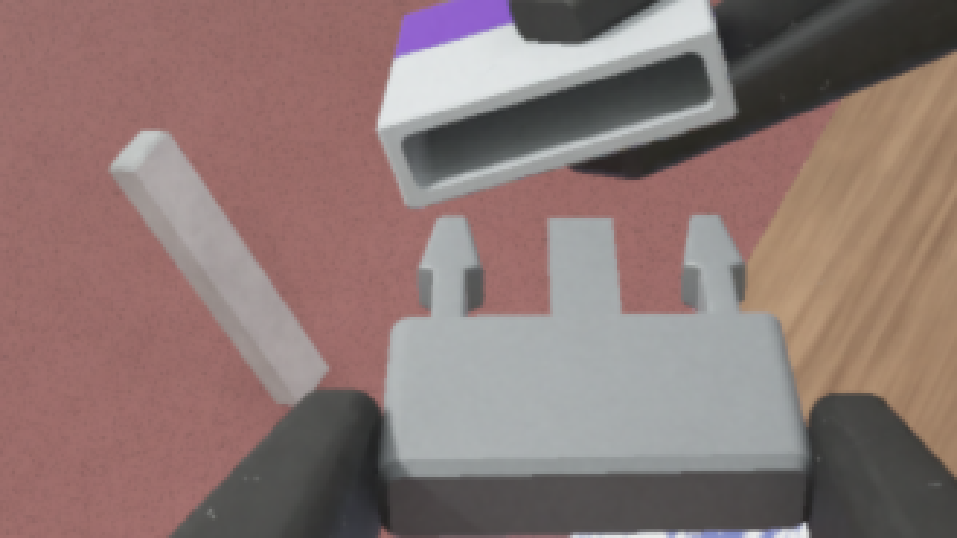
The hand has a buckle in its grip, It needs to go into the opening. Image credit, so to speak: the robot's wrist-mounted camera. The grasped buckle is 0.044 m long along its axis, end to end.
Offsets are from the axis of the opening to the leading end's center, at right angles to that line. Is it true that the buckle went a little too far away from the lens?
Yes
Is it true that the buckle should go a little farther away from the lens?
No
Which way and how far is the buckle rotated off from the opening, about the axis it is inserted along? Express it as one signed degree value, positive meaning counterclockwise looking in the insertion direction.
-17.4°
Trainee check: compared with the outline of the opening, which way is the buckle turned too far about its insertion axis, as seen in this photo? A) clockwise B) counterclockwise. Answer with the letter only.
A
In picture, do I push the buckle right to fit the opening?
No
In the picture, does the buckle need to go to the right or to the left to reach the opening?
It needs to go to the left.
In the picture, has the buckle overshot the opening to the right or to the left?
It has overshot to the right.
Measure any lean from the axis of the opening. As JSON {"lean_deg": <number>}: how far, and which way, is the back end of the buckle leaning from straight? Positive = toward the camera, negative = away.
{"lean_deg": -5.1}
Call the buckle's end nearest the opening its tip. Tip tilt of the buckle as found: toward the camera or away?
As found, the tip is tilted 5.1° toward the camera.
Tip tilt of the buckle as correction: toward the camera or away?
As correction, the tip should be tilted 5.1° away from the camera.
